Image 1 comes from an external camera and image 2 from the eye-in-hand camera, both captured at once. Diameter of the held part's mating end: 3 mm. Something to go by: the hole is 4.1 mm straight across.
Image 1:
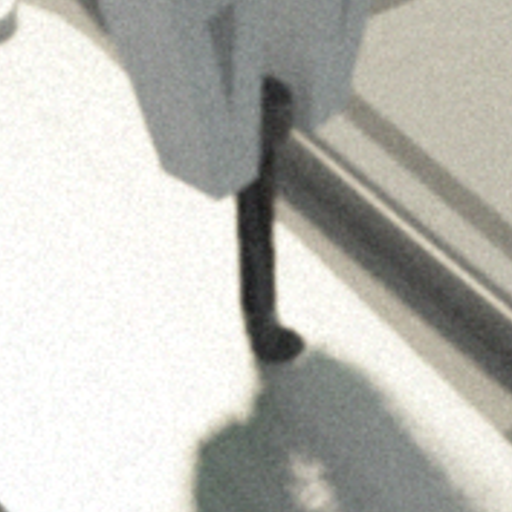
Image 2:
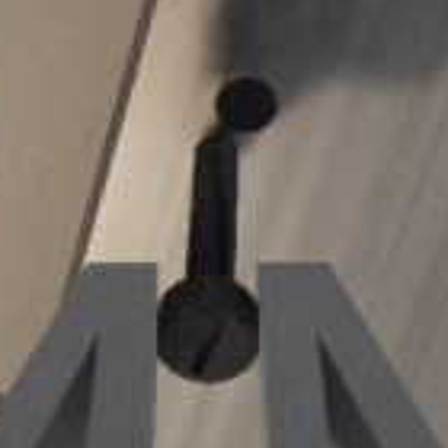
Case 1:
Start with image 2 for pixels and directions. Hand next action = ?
Swing the held part's tail end 5 deg closer to the camera, pivoting on its tip. Move the held part 0.20 cm right and 0.33 cm closer to the camera. Then guide it straight in.

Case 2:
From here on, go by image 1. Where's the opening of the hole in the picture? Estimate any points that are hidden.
(276, 343)

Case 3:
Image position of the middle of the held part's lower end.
(258, 304)

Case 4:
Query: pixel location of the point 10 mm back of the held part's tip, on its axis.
(254, 191)

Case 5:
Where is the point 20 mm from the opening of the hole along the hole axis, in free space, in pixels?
(284, 125)

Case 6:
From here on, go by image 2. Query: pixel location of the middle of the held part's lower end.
(216, 152)

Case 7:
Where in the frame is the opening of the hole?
(246, 105)

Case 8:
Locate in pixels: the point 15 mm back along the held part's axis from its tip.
(208, 308)

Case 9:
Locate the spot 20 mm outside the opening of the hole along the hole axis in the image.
(254, 289)

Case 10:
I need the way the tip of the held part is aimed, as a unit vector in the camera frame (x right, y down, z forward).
[0.03, -0.49, 0.87]

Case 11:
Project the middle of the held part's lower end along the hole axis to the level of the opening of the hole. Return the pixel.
(216, 150)

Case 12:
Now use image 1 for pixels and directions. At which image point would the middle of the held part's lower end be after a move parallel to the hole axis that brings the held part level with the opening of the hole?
(258, 307)

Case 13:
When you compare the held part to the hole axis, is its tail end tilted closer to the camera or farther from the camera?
Farther
